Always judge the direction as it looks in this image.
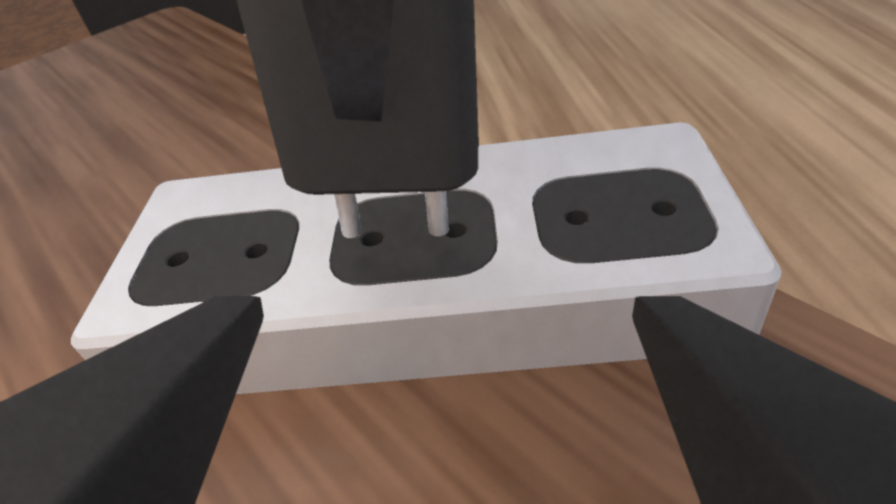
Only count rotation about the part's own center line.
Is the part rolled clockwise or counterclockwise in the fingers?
Clockwise

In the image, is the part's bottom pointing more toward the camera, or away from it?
Away

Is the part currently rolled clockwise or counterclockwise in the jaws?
Clockwise
